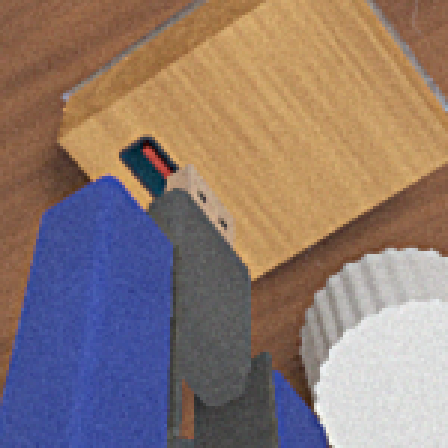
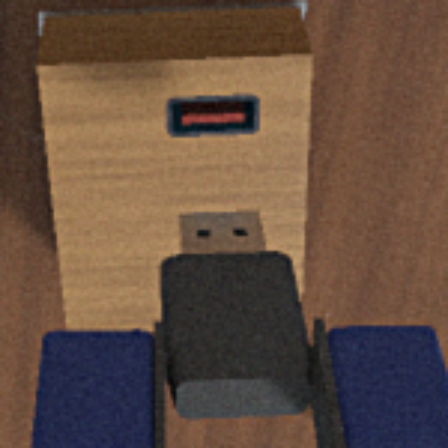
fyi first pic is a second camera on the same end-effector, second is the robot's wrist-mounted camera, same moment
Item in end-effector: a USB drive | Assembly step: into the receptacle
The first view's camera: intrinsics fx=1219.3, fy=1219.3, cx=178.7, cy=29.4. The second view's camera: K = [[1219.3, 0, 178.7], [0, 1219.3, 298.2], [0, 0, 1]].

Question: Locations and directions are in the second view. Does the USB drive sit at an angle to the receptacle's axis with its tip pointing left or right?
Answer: left
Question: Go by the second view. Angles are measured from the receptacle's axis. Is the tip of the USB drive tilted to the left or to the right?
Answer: The tip is tilted to the left.
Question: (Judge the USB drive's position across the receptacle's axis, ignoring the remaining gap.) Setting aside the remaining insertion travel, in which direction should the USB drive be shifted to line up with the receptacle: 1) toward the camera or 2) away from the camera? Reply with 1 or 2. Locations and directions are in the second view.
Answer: 1
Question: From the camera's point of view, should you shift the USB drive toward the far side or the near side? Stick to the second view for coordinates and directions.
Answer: The near side
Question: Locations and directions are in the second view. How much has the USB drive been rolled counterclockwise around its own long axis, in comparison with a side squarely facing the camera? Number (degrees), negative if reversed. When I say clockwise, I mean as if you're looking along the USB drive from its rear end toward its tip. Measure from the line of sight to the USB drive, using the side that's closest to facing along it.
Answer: -7.5
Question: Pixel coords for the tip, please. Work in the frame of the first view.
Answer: [201, 198]
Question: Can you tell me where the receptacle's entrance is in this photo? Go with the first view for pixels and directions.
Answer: [158, 174]
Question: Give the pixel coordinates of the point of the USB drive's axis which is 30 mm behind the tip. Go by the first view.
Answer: [195, 314]
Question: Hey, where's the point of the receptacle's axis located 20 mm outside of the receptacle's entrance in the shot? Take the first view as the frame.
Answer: [154, 240]
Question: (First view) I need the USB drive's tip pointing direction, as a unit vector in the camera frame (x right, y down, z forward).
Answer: [0.04, -0.37, 0.93]
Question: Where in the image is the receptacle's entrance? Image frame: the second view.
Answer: [213, 116]
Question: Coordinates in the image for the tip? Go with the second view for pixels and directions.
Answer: [218, 223]
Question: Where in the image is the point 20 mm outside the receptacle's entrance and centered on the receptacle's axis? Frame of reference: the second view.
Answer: [220, 187]
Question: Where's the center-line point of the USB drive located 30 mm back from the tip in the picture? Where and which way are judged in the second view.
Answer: [237, 355]
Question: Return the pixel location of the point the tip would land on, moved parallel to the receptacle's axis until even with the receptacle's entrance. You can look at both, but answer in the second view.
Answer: [213, 164]
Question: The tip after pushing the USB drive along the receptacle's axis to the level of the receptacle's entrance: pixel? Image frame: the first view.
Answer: [201, 147]
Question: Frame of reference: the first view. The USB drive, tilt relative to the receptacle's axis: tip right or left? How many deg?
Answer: right, 1.4°
